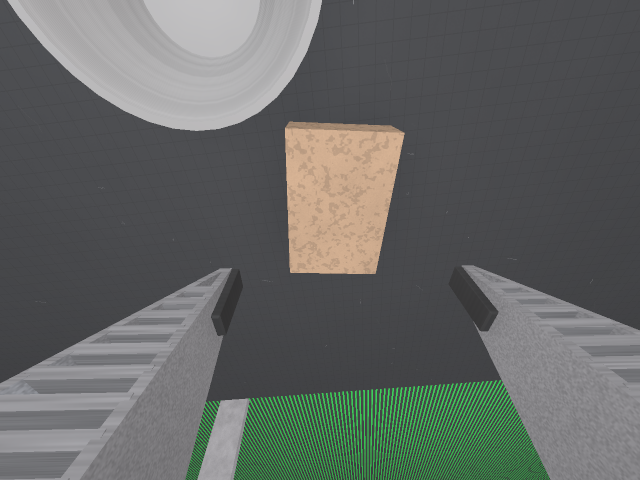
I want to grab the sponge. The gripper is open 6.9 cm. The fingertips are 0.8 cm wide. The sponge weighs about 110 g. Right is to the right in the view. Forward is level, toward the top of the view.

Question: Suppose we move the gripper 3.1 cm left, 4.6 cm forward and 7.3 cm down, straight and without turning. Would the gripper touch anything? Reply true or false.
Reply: true

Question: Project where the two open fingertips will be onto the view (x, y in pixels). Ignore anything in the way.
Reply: (197, 103) and (341, 103)

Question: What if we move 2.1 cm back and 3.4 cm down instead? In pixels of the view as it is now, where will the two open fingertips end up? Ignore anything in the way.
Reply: (265, 264) and (406, 262)
